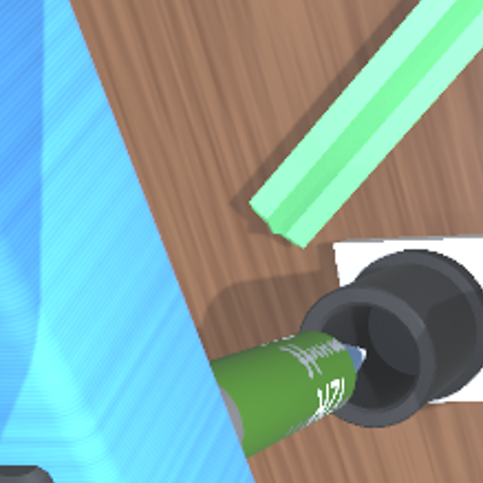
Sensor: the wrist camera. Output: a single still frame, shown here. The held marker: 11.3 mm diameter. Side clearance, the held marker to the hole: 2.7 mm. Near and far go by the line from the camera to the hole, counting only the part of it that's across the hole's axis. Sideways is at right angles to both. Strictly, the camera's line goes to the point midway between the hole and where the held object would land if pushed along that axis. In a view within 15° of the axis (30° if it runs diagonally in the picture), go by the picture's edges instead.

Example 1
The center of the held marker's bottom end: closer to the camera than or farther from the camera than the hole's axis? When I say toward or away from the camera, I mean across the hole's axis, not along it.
closer
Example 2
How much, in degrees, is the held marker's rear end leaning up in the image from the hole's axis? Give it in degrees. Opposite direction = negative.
2
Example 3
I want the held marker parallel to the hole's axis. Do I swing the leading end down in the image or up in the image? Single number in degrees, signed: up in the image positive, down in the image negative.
2
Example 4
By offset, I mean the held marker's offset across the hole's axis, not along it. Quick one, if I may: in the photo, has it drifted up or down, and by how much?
Up, 1.0 mm
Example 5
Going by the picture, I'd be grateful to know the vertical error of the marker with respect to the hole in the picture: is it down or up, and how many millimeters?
Up, 1.0 mm
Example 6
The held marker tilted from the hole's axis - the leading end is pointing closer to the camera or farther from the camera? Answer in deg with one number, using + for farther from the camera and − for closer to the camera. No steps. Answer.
4
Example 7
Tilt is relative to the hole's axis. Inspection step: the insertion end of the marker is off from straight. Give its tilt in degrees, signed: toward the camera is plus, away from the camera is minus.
-4°
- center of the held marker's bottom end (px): [362, 352]
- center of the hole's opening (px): [365, 358]
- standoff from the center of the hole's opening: 7.9 mm
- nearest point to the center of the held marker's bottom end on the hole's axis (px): [349, 368]
